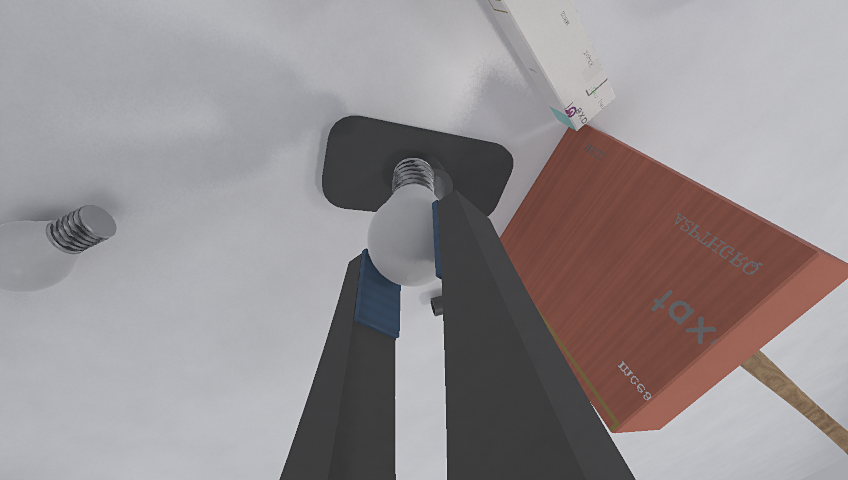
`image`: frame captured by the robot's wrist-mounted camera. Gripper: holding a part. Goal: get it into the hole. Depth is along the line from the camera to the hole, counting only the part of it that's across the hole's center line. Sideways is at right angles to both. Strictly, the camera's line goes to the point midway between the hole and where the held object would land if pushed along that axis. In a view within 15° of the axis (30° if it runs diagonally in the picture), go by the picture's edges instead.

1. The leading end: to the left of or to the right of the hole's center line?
Left
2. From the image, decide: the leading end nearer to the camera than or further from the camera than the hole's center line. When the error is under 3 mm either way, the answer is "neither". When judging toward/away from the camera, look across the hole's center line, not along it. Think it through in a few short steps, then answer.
Leading end at (413, 173), hole at (430, 190)
Gap along the axis ≈ 19.1 mm
Pushed straight in, it lands at (399, 148)
Its miss has a component of 52.6 px nearer to the camera
Scale that way ≈ 2.49 px/mm
Offset = 52.6 / 2.49 = 21.1 mm
Answer: Nearer
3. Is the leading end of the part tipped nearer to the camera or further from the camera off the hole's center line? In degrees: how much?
4 degrees nearer
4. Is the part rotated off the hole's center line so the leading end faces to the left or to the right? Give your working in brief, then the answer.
Leading end at (413, 173)
30 mm back along its center line: (413, 252)
If it were straight, that would be at (446, 230)
The difference has a component of 40.1 px to the left
At about 4.24 px/mm, that's 40.1 / 4.24 = 9.5 mm
Its rear end leans asin(9.5 / 30) = 18° that way, so its leading end points to the right
Answer: Right
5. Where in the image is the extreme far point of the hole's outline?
(437, 202)
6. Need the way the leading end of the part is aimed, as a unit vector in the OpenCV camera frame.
[-0.01, -0.75, 0.66]
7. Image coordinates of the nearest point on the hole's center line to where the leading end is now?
(447, 218)
